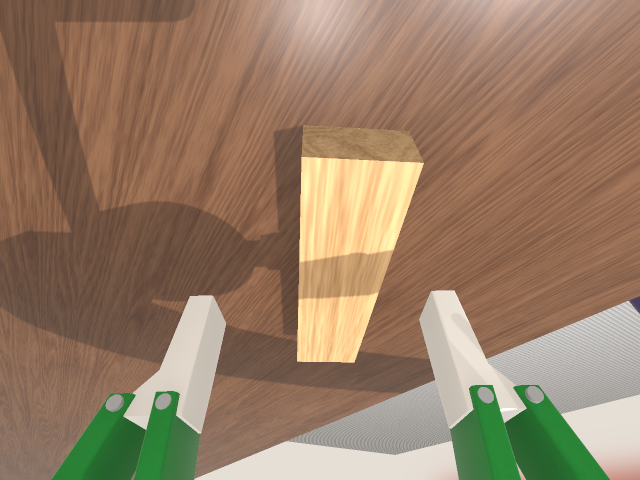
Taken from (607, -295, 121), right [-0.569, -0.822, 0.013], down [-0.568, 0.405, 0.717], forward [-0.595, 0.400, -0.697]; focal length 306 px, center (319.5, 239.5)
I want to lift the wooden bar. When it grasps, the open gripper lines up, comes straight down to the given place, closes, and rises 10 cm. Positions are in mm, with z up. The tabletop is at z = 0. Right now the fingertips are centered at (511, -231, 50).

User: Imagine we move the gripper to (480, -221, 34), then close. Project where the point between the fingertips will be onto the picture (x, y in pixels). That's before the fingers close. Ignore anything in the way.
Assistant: (338, 312)

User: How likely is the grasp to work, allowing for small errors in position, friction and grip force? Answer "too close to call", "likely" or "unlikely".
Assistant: unlikely

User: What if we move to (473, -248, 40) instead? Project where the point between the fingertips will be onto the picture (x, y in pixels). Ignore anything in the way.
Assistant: (391, 313)

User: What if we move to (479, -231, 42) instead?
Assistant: (357, 321)

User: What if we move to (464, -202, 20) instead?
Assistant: (326, 313)

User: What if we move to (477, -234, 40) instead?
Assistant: (364, 318)

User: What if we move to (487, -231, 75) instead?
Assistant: (355, 385)

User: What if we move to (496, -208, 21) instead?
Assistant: (302, 288)
